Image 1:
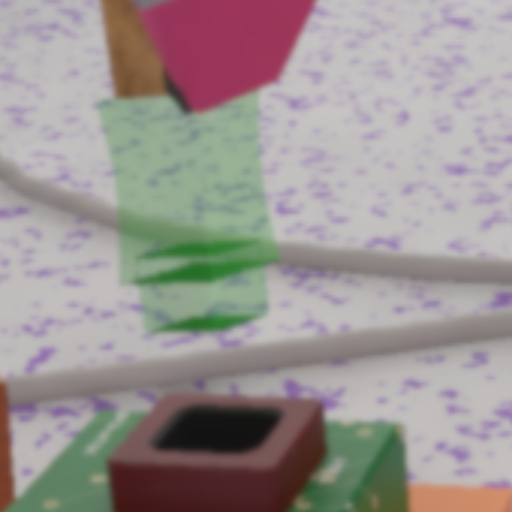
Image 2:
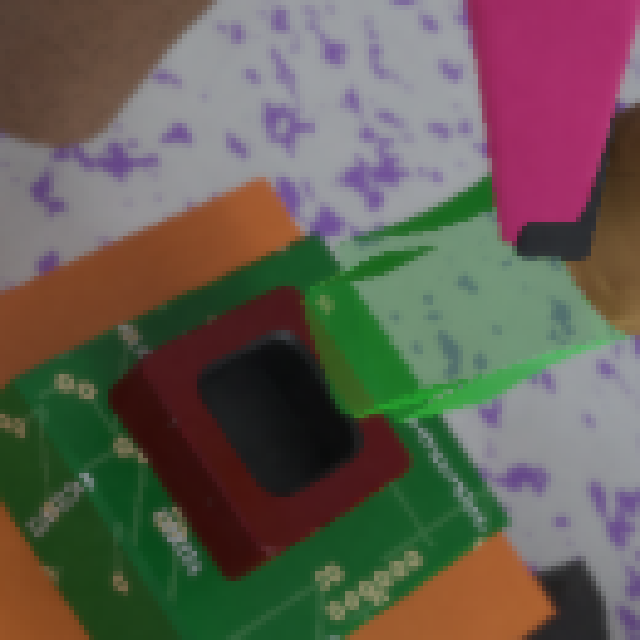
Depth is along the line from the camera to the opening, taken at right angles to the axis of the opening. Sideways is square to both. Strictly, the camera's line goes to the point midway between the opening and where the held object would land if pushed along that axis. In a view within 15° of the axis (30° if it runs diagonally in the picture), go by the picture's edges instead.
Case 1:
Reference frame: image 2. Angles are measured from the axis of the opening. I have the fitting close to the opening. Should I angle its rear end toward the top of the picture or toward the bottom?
Top
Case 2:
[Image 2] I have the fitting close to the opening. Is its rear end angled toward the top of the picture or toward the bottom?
Bottom
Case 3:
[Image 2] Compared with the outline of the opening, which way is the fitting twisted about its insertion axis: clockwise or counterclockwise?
It's twisted clockwise.
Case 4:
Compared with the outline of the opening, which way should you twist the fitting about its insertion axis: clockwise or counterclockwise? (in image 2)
Twist it counterclockwise.
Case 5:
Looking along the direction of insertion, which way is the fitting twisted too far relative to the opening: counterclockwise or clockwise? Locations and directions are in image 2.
clockwise
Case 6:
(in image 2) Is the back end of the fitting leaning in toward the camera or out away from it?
away
